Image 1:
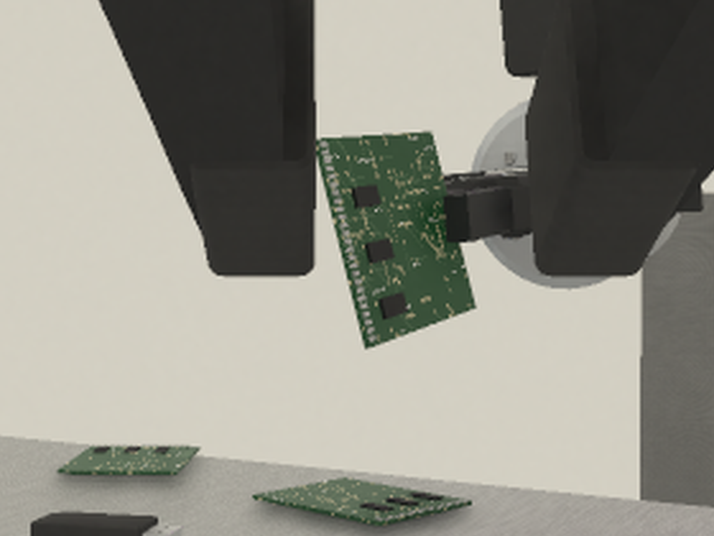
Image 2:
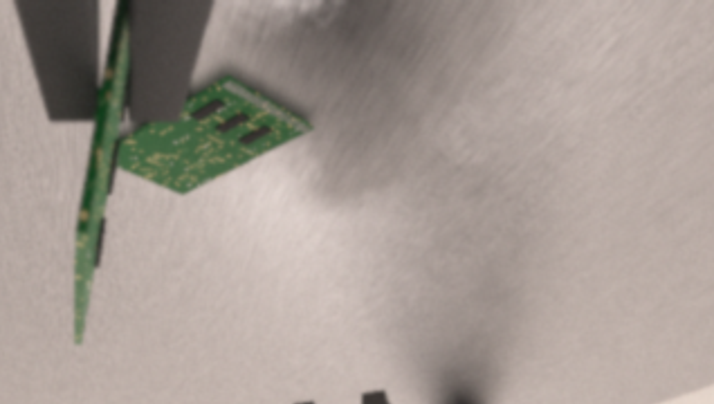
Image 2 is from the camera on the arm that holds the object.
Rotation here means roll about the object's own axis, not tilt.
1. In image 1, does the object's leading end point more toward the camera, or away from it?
Toward
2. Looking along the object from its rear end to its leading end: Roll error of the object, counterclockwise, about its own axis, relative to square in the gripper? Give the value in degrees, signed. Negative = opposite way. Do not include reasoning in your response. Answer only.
-10
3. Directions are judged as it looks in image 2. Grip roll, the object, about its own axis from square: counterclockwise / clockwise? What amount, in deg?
10° clockwise
